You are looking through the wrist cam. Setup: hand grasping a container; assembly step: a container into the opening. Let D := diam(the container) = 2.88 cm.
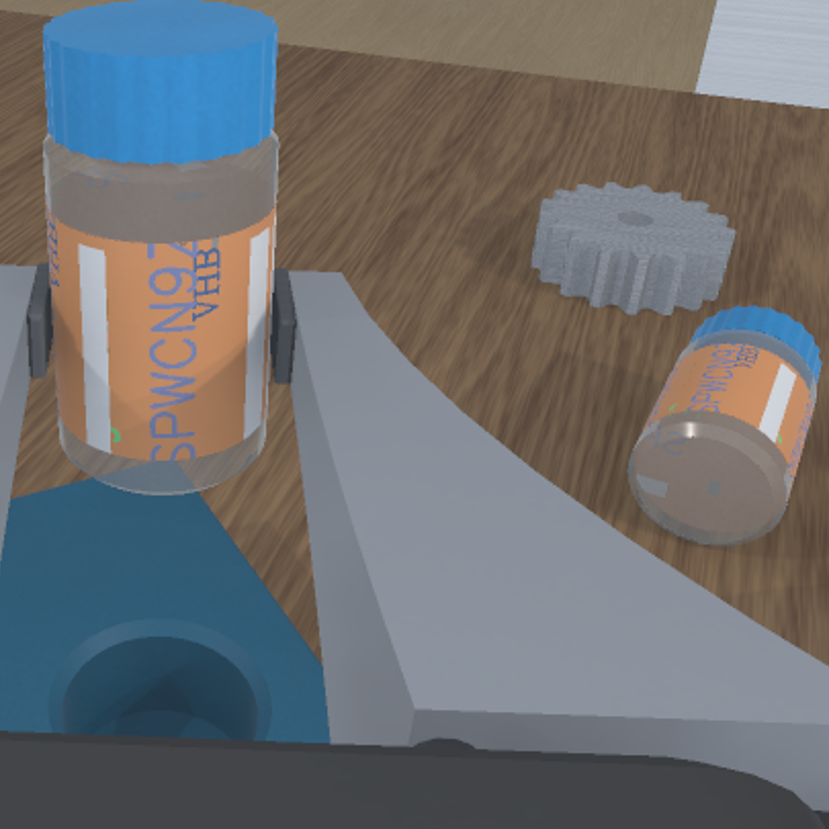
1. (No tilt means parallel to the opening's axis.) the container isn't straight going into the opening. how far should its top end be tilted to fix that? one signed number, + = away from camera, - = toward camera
-2°
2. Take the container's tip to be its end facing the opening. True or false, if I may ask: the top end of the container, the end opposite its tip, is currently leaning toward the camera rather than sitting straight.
False
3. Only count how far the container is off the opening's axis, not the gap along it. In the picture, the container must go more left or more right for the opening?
More left
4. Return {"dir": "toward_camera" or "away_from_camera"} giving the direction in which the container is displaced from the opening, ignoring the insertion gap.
{"dir": "away_from_camera"}
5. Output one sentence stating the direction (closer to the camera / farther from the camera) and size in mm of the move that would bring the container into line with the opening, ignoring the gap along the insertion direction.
Move it 7.9 mm closer to the camera.
